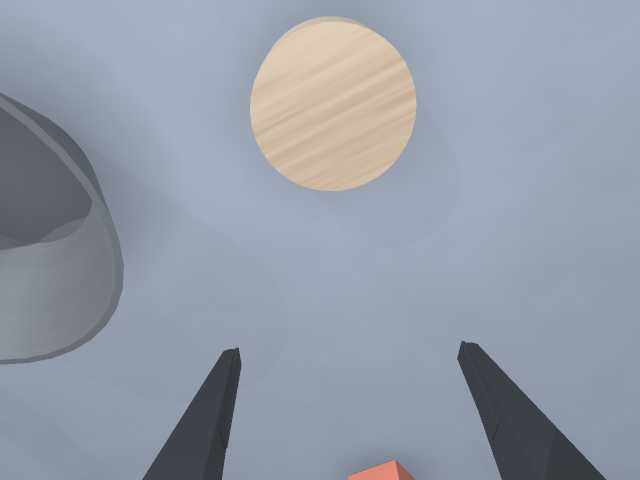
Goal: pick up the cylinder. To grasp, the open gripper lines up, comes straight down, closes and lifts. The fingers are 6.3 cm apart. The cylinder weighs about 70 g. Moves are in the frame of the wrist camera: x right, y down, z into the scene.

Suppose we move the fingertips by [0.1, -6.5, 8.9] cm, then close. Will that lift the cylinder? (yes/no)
no

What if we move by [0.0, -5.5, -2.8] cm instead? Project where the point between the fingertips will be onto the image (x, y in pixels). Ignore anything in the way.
[359, 136]

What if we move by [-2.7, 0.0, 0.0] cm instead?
[256, 352]
